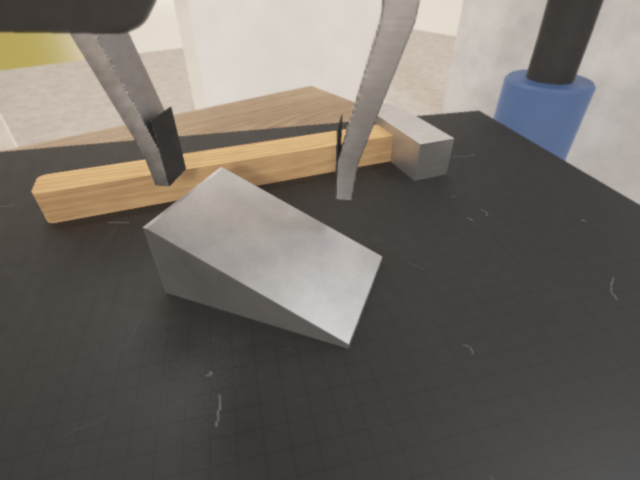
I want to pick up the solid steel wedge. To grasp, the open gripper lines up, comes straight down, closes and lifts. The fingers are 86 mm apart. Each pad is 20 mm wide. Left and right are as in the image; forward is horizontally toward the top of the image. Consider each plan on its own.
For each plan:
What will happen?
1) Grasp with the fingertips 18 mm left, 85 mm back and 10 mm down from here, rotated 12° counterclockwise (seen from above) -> The fingers miss it, and close on air.
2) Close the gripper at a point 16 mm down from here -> It slips out of the fingers as they lift.
